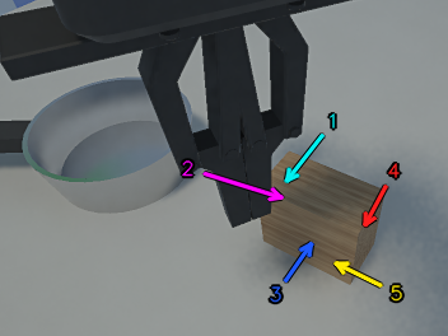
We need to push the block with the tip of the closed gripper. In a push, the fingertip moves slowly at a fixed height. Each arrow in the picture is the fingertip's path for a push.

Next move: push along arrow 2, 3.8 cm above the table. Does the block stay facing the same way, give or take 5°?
Yes
